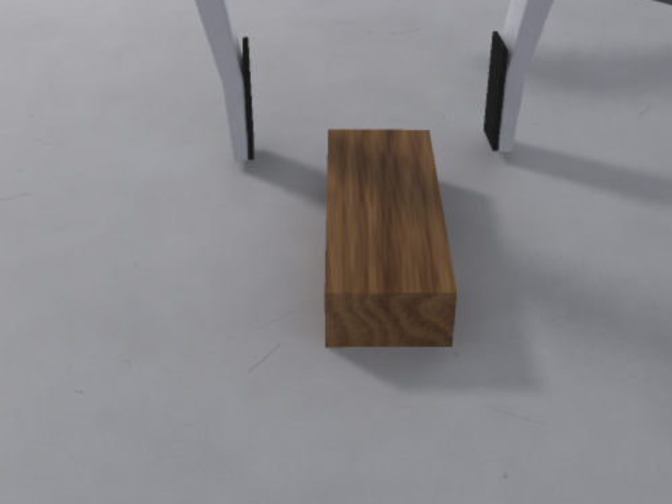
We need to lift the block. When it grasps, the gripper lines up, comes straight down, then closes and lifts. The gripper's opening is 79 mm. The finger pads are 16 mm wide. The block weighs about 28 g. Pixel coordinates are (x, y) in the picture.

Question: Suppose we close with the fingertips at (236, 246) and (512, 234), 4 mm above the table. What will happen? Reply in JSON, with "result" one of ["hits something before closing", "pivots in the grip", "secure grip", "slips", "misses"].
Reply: {"result": "secure grip"}
